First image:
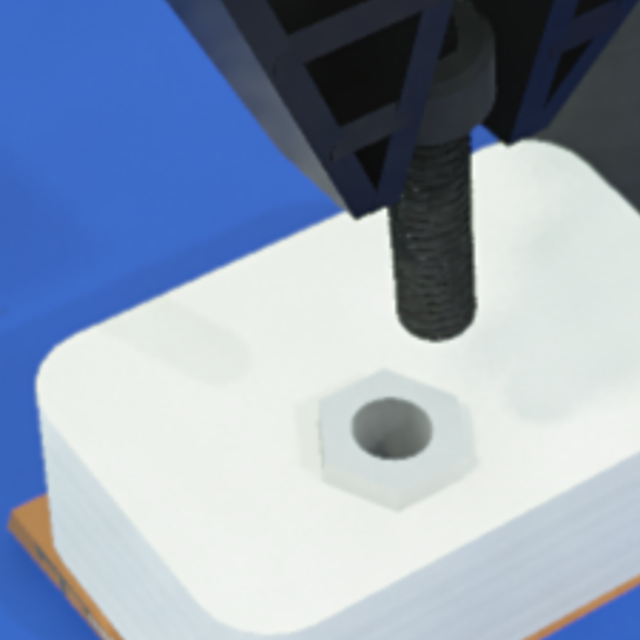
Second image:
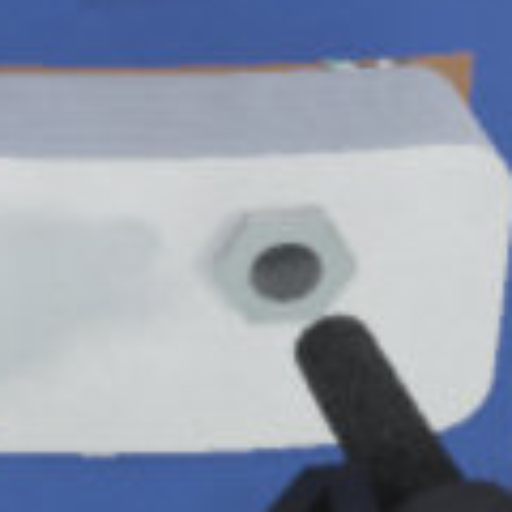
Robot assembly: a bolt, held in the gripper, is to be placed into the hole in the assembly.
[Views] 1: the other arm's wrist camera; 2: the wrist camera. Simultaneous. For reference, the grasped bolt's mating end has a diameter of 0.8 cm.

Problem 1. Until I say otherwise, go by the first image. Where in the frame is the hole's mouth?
(392, 428)
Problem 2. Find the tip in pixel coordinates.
(436, 311)
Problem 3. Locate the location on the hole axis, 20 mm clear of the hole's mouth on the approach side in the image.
(401, 292)
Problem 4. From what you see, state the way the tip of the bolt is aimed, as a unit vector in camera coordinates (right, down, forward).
[0.01, 0.47, 0.88]
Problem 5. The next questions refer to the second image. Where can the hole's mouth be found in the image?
(286, 273)
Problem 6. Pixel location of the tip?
(331, 343)
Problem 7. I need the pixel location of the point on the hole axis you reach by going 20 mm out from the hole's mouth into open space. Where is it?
(312, 373)
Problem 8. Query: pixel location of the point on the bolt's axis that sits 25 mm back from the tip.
(423, 502)
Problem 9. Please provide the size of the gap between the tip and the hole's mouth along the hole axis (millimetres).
23.9 mm
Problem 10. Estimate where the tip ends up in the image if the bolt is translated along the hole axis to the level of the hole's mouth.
(296, 225)
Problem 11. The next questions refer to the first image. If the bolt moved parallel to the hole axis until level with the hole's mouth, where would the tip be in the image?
(422, 474)
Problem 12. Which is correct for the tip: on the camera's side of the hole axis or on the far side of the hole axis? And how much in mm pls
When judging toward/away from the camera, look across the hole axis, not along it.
Camera's side, 5.9 mm
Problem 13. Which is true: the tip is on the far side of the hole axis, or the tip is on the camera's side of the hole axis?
Camera's side
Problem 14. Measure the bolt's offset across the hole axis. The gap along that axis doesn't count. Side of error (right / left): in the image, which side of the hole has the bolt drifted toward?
Right
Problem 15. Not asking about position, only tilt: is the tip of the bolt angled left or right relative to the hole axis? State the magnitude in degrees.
Right, 6 deg
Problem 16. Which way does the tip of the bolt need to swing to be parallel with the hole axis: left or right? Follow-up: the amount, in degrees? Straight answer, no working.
Left, 6 deg
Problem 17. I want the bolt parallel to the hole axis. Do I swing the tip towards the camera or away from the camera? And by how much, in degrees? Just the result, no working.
Towards, 6 deg
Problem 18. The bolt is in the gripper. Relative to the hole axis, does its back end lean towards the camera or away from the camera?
Towards
